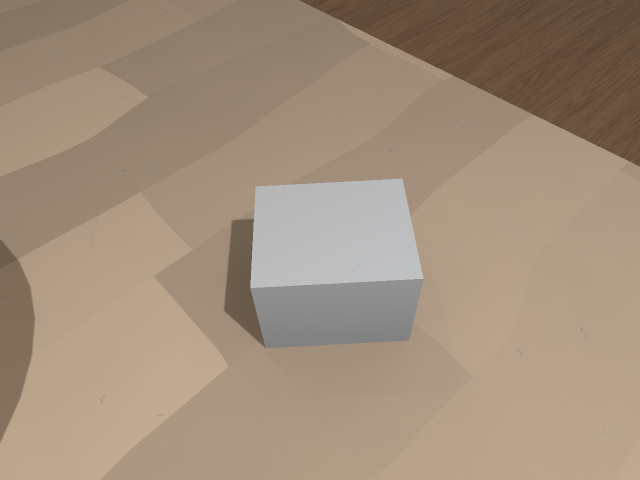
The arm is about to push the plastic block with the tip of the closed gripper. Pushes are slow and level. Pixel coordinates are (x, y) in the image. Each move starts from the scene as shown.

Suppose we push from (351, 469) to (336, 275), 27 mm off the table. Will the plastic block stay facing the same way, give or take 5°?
Yes.

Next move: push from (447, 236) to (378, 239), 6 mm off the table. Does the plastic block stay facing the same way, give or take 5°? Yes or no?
No

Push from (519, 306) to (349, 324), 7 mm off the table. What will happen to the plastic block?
It slides, and turns clockwise by about 25° (seen from above).

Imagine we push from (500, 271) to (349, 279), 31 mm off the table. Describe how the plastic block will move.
It slides, and turns clockwise by about 20° (seen from above).

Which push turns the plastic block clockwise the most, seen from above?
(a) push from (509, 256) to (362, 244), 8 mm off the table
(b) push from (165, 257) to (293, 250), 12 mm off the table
(b)

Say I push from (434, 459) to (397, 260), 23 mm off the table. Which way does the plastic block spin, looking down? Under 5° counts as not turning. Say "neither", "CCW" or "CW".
CCW

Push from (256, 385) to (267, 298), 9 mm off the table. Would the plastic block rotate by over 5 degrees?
Yes.

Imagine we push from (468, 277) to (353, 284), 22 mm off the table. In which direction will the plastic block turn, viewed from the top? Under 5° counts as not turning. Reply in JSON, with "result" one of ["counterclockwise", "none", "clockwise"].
{"result": "clockwise"}
